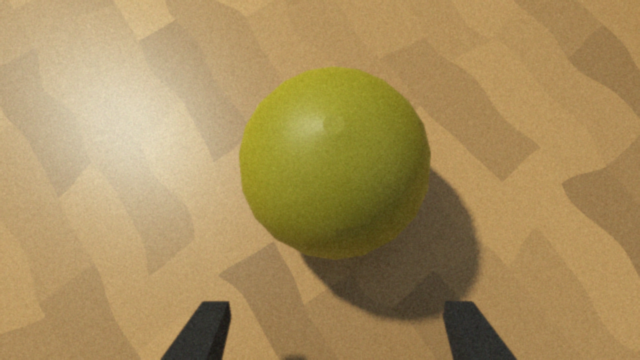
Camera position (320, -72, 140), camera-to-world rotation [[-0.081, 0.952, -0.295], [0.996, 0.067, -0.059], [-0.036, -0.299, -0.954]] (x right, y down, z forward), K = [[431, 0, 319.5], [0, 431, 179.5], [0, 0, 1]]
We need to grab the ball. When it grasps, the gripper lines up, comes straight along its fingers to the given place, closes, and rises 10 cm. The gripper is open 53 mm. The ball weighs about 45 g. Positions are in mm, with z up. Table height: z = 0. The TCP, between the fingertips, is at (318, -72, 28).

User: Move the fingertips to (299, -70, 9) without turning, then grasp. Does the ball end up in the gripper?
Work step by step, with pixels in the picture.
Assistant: Open fingertips: (260, 245) and (436, 244)
Their height above the table: 9 mm
Way in: clear.
The fingers overlap it by 10 mm from their tips.
They only catch its edge, so the first finger pushes it aside.
Answer: No

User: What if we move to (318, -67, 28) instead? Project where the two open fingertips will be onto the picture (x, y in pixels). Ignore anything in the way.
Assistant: (248, 309) and (463, 309)
